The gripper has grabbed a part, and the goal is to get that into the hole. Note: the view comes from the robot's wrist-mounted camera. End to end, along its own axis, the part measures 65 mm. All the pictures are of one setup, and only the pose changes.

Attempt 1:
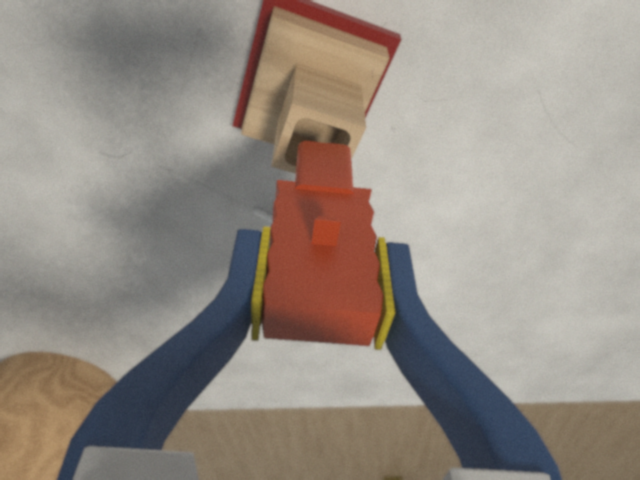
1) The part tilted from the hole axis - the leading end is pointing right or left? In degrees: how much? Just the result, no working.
0.0 degrees
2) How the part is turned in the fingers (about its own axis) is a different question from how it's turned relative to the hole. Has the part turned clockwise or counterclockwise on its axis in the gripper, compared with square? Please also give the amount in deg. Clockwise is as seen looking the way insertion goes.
0.0 degrees
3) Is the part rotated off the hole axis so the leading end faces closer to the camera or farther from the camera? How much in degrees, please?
0.0 degrees

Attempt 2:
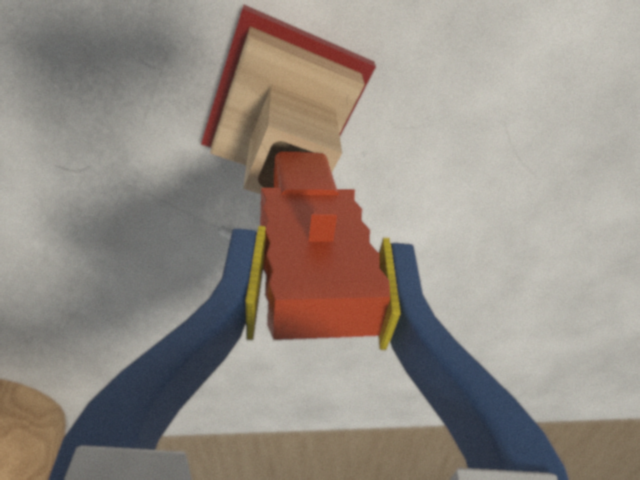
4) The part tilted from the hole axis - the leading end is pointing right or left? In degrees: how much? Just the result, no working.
Left, 5.6 degrees
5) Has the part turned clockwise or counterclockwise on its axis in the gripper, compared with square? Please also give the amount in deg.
Counterclockwise, 0.5 degrees
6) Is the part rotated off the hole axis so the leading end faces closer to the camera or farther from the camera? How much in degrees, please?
Farther, 3.6 degrees
